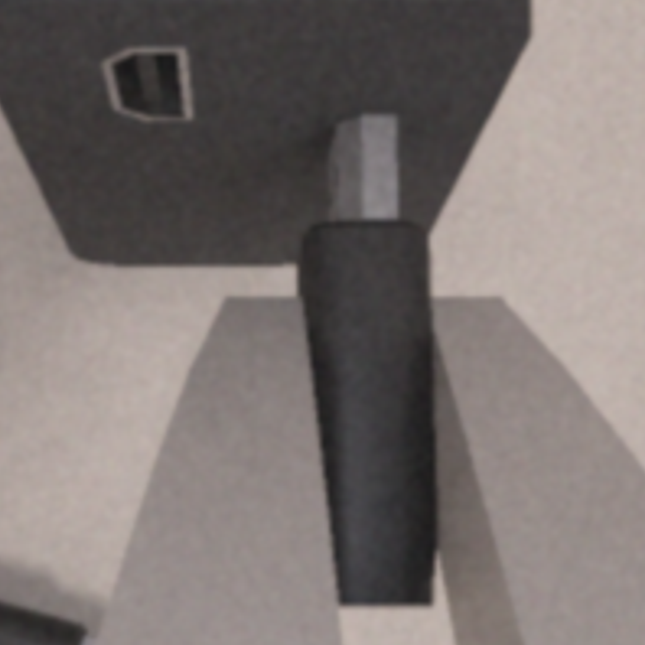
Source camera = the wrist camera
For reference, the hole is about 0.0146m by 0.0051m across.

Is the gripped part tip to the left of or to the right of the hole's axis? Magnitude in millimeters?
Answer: 17 mm right
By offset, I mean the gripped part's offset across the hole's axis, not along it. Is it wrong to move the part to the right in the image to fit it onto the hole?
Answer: Yes
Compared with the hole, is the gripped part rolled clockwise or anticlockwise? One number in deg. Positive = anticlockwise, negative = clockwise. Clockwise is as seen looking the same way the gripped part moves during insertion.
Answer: -1
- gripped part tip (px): [358, 140]
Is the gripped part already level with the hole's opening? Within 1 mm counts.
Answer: yes
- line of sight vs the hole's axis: 70°
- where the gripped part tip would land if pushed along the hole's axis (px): [358, 138]
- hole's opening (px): [148, 85]
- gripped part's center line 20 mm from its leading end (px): [363, 372]
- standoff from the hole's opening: 0 mm
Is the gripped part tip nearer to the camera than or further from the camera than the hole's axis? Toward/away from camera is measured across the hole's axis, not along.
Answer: further
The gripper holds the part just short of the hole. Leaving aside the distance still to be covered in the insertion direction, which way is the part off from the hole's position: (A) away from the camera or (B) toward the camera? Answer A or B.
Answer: A
